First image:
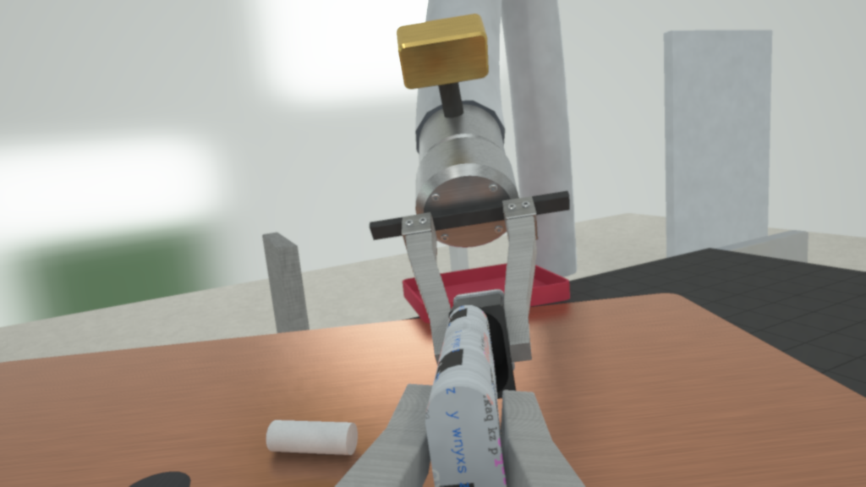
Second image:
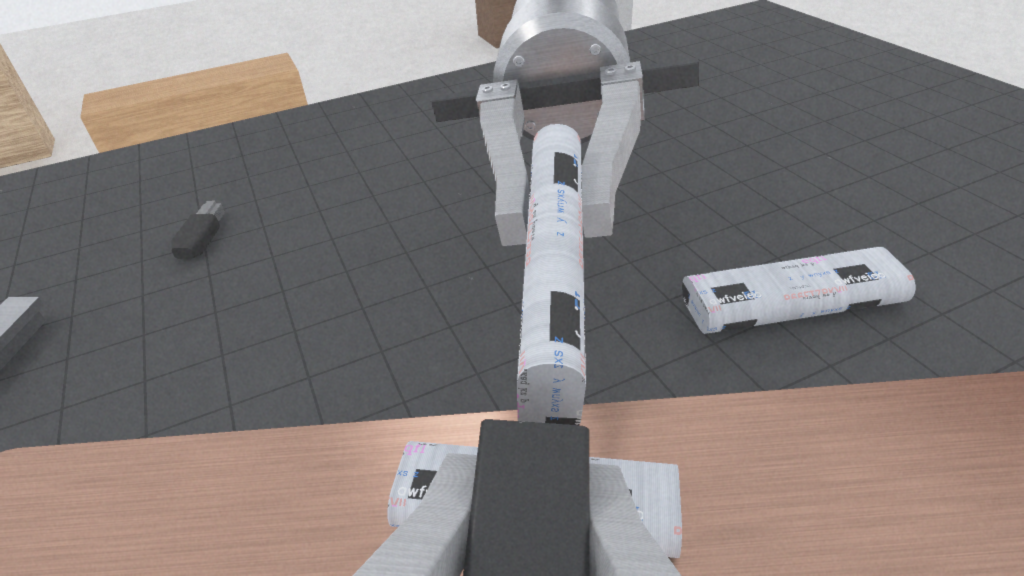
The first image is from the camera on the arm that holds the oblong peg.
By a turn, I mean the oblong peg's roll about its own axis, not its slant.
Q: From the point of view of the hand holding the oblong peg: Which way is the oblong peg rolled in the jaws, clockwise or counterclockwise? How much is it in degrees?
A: counterclockwise, 10.6°

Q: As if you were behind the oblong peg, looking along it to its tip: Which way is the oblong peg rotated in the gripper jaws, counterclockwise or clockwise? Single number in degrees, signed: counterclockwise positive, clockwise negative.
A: 10.6

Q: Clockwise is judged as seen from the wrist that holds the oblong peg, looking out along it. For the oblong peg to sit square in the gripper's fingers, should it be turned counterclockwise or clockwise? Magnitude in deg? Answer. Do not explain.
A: clockwise, 10.6°

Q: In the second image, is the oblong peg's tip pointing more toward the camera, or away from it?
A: toward

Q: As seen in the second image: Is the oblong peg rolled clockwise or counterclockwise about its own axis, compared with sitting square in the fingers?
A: clockwise
